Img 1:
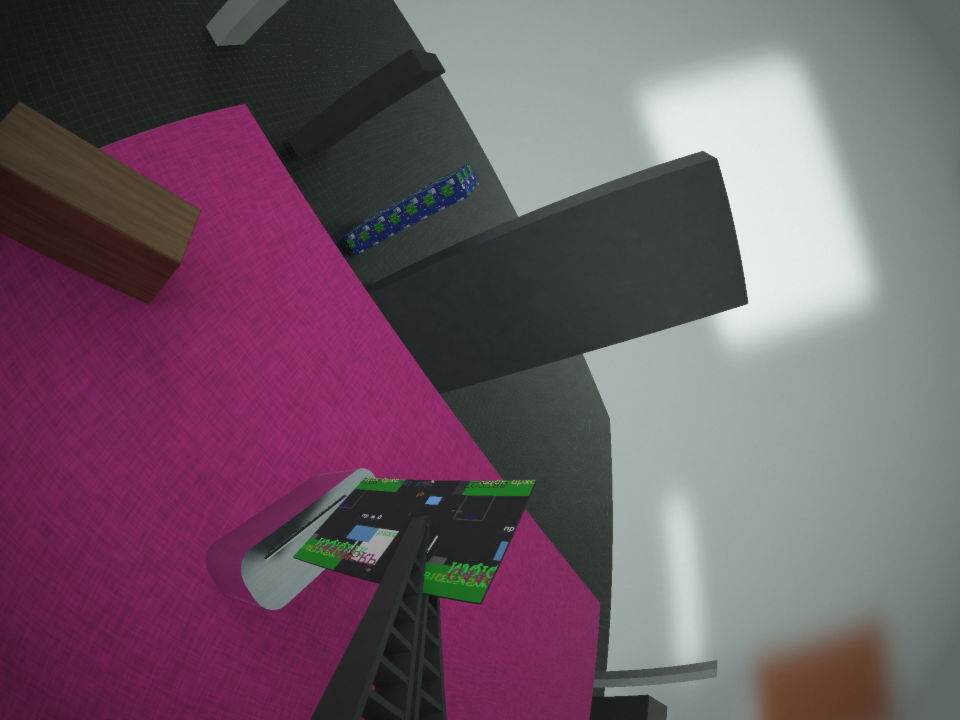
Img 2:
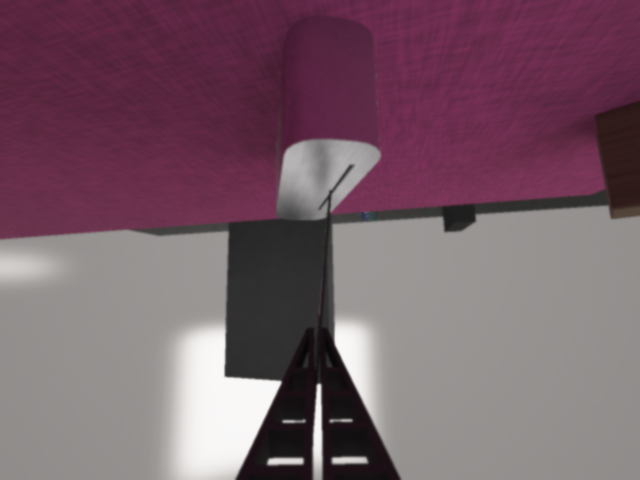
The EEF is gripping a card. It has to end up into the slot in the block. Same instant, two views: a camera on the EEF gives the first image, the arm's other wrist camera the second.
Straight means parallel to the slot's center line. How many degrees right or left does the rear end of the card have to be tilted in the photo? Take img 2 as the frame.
5° right.

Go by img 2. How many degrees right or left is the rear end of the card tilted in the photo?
5° left.

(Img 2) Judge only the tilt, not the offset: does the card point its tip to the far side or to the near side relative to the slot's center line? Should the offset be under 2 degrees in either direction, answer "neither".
Far side

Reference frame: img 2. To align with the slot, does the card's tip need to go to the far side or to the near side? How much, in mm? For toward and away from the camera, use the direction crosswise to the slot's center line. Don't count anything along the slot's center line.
Near side, 8.2 mm

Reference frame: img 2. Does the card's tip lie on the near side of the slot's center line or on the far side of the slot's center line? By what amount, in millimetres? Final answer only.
Far side, 8.2 mm

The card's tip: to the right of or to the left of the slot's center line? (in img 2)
Left

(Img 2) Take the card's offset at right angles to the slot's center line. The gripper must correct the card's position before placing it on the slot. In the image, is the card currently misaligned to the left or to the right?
To the left

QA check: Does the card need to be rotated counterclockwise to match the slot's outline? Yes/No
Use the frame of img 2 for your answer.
No

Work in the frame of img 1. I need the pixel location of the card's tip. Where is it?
(331, 515)

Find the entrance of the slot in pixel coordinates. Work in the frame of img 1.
(308, 524)

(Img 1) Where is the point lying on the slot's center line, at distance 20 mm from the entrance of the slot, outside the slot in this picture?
(337, 525)

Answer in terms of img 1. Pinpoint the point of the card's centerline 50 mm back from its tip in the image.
(421, 528)

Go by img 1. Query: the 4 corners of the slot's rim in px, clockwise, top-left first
(266, 555), (343, 495), (344, 497), (267, 558)

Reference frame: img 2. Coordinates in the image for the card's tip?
(327, 215)

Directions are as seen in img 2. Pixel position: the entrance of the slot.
(332, 192)

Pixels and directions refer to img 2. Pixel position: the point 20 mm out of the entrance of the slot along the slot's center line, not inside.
(333, 241)

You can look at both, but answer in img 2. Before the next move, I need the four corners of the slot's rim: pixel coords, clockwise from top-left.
(349, 166), (353, 166), (321, 209), (318, 209)

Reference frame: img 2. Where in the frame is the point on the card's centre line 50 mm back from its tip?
(318, 336)

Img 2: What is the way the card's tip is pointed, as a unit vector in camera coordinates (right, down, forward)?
[0.08, -0.97, 0.23]

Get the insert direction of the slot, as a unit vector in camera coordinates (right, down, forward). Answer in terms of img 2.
[-0.02, -0.99, 0.15]

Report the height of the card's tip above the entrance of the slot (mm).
7.3 mm

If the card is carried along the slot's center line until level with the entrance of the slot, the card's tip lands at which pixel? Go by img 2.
(327, 198)

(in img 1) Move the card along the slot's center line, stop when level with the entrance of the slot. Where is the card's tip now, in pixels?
(321, 515)
